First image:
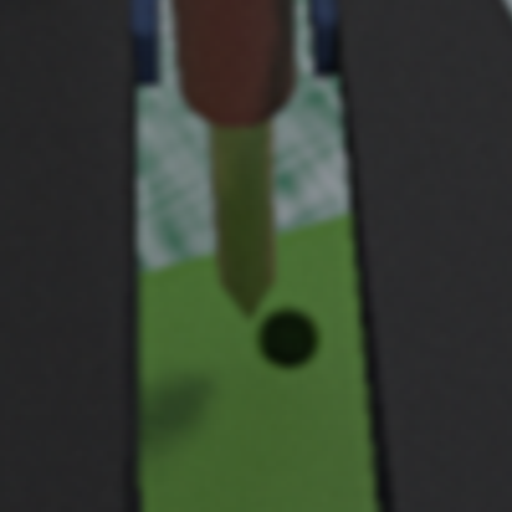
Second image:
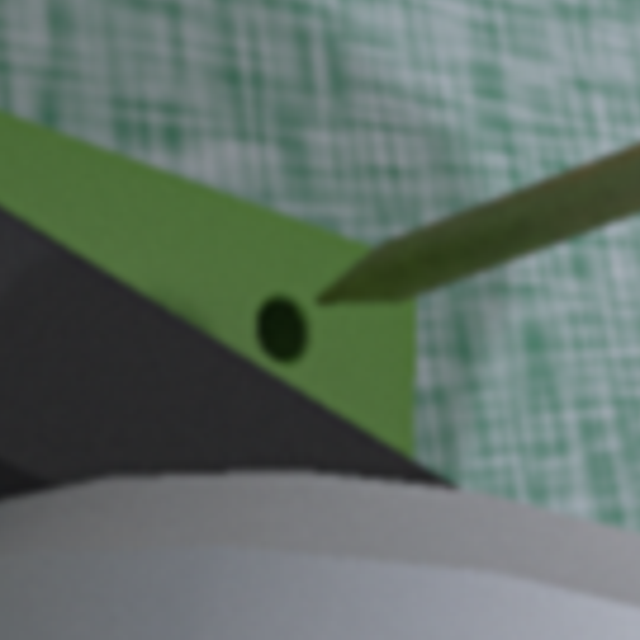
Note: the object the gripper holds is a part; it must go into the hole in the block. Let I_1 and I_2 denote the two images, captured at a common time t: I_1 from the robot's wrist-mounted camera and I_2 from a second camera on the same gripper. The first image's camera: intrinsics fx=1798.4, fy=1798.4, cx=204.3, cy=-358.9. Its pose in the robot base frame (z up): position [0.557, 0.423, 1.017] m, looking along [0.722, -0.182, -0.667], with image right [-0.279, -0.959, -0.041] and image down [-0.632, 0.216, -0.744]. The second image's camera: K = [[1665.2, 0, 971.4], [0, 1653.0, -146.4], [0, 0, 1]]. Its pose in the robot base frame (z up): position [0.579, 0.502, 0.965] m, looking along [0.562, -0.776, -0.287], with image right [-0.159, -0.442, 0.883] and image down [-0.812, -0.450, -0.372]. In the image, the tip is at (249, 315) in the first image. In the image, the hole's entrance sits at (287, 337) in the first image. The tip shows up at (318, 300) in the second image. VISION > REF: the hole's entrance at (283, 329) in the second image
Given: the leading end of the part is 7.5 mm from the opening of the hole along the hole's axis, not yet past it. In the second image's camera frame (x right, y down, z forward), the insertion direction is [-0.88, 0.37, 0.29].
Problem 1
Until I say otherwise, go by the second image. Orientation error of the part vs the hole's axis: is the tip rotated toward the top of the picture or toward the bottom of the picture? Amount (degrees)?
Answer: 0°
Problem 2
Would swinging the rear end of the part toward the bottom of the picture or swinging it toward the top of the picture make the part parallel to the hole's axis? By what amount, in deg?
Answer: 0°
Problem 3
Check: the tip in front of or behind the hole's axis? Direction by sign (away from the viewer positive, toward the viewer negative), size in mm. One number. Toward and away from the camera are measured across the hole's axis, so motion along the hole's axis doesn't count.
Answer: -3.6
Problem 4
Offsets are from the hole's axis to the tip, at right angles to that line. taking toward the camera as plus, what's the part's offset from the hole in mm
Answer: +3.6 mm
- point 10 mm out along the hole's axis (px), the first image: (286, 282)
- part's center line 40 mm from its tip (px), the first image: (235, 50)
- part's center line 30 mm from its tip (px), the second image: (618, 186)
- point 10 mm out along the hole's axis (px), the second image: (375, 294)
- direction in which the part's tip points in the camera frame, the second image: [-0.88, 0.37, 0.29]
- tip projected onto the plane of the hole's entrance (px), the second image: (248, 326)
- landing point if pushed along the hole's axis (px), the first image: (251, 355)
